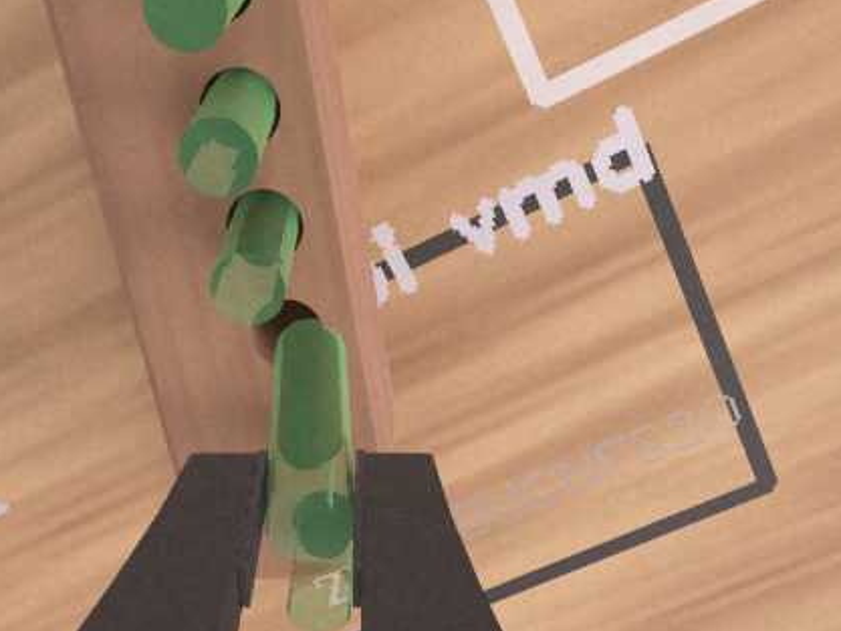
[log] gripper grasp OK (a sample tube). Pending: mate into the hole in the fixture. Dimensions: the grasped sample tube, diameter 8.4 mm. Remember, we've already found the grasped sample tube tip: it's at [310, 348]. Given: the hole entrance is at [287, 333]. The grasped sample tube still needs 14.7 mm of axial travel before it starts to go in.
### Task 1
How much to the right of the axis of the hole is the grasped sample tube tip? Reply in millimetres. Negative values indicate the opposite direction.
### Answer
3
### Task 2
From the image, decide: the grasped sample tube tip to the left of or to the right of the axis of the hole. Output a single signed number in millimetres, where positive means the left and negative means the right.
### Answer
-3
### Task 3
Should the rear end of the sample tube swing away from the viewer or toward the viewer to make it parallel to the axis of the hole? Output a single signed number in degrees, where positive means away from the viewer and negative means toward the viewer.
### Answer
1
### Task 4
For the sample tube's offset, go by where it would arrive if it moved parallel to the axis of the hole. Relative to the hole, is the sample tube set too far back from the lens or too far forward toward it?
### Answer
Too far forward toward the lens, 5 mm.
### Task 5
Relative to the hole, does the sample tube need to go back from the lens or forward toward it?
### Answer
Back from the lens, 5 mm.
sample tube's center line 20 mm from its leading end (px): [310, 422]
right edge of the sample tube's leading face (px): [341, 352]
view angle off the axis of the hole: 23°
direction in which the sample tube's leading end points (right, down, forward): [-0.05, -0.51, 0.86]
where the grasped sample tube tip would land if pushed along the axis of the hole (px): [316, 303]
